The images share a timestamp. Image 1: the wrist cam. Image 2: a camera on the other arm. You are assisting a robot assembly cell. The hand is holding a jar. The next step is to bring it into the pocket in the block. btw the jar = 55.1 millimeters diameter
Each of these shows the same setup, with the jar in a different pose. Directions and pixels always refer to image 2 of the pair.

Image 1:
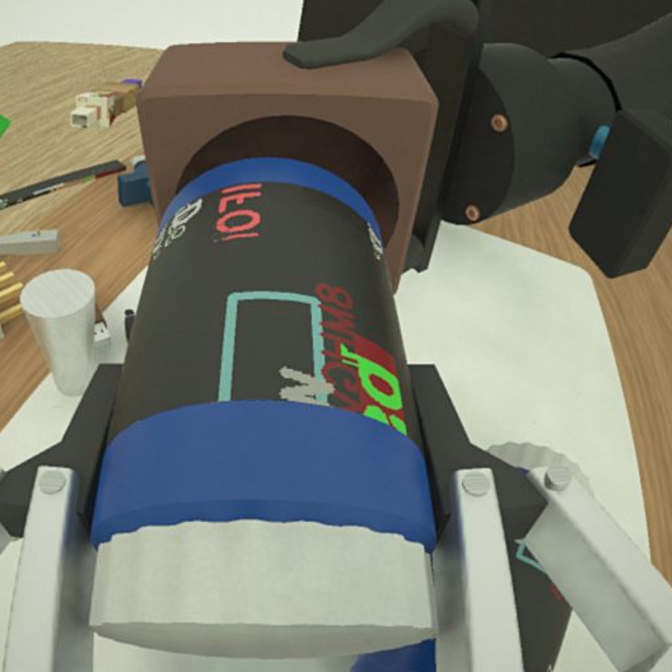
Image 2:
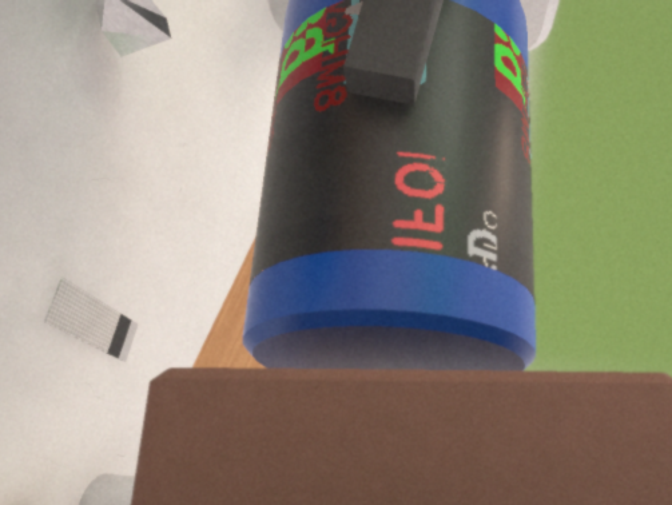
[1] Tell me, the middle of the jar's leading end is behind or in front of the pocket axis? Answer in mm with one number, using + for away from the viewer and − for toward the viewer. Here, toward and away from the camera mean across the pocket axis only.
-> 4.5

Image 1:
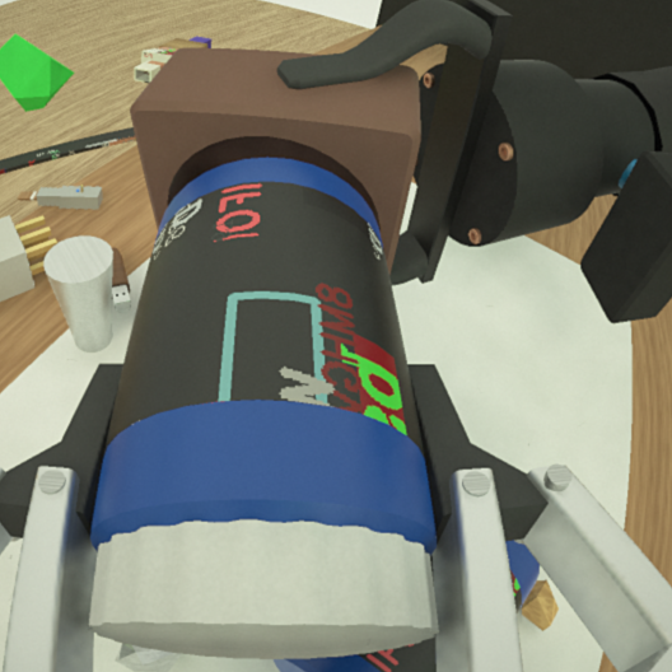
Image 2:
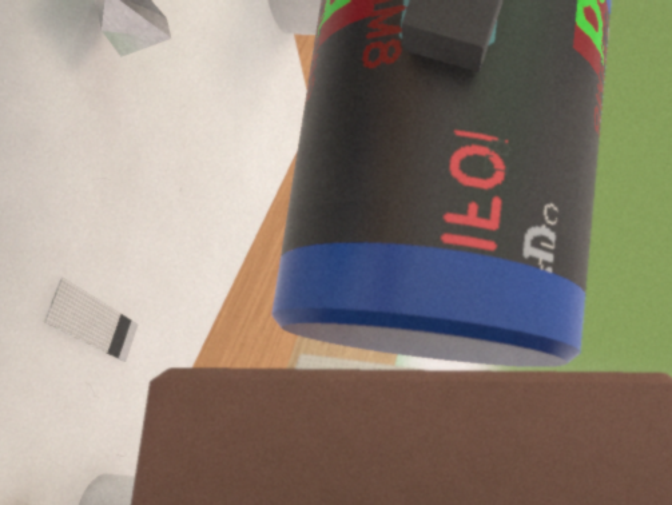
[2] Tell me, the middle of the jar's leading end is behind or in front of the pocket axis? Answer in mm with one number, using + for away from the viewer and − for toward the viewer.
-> -1.9

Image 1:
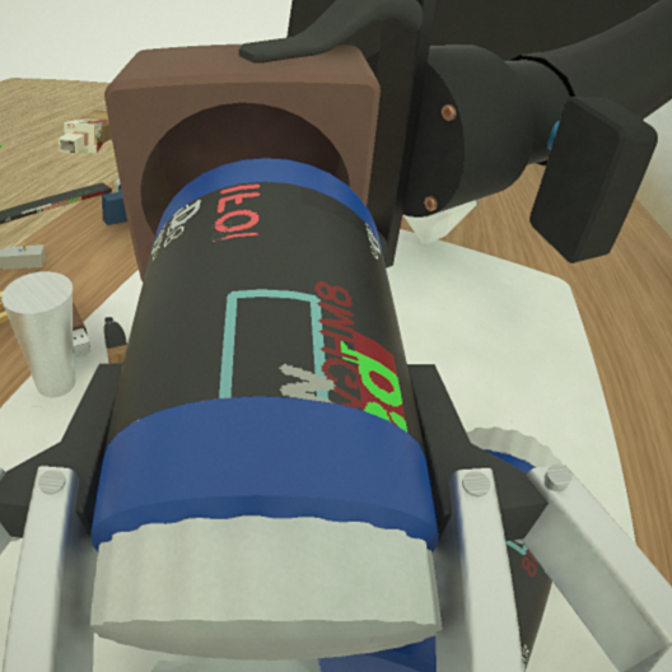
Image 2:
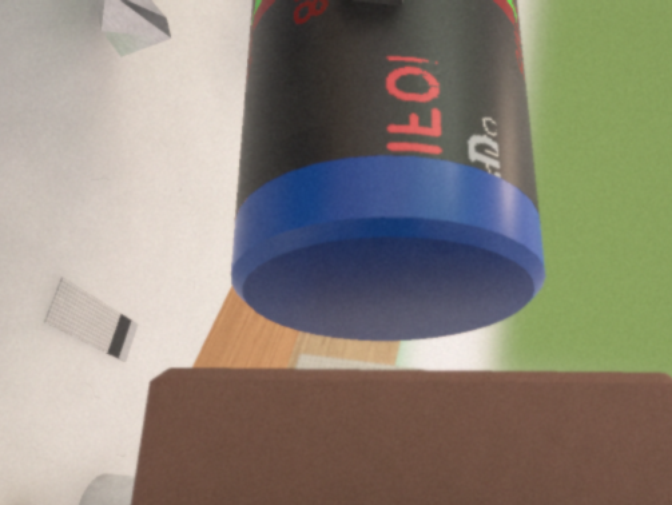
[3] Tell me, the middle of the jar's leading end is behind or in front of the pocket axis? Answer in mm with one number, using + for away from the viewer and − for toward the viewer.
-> -6.1
